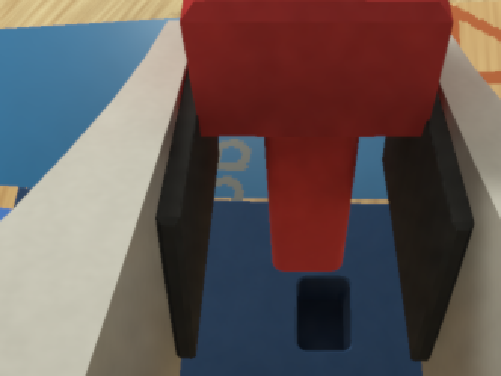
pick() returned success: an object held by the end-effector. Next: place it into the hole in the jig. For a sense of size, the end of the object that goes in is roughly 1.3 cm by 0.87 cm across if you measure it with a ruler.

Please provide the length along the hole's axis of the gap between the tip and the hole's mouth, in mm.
33

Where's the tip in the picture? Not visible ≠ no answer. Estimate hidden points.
[307, 227]

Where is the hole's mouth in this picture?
[324, 313]

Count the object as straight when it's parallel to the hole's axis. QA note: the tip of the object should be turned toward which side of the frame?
Left

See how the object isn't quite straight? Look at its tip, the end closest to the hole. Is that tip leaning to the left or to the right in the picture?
Right

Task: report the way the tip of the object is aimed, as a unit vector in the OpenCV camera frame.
[0.02, 0.68, 0.74]

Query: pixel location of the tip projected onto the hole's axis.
[344, 238]

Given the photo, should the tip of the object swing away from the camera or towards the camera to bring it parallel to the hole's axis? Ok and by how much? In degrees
1° away

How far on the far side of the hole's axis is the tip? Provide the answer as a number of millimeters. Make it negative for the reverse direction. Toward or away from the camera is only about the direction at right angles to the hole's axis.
1

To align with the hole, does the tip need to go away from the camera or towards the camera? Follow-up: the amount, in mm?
1 mm towards
